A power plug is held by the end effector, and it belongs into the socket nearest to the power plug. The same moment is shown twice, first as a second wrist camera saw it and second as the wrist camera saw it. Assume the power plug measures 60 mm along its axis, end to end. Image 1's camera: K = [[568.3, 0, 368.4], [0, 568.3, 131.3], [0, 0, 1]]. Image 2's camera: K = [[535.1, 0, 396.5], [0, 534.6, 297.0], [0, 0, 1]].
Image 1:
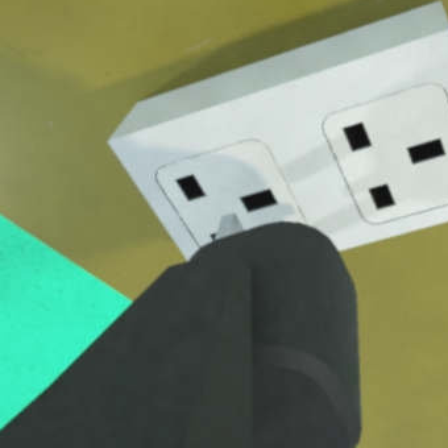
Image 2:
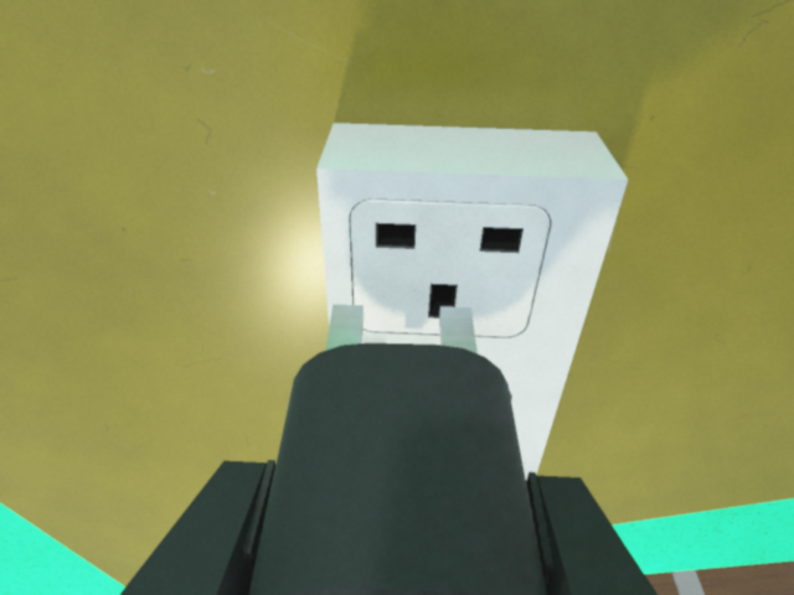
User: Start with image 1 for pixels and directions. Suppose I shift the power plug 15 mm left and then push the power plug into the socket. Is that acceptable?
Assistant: Not yet. Swing the power plug's rear end 2.9° to the far side, pivoting on its tip. Then make that move, and push it straight in.
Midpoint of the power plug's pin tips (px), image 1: [279, 241]
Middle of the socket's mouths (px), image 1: [236, 207]
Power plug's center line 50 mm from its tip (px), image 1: [257, 388]
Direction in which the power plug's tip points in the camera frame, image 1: [-0.05, -0.46, 0.89]
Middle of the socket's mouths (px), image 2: [444, 275]
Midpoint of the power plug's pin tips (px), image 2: [400, 343]
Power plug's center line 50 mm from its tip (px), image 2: [397, 586]
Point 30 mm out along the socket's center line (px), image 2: [449, 375]
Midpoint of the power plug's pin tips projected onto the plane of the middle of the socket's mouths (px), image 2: [402, 314]
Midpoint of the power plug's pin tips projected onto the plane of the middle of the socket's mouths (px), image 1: [283, 219]
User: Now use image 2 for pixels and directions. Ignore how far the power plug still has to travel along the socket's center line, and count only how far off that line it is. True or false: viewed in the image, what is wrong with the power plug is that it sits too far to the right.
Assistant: False
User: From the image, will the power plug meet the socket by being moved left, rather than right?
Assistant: No
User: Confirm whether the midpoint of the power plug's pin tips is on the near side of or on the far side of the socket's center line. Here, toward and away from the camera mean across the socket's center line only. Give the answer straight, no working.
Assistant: Far side
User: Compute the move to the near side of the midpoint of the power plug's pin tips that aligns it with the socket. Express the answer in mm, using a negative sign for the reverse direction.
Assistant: 11
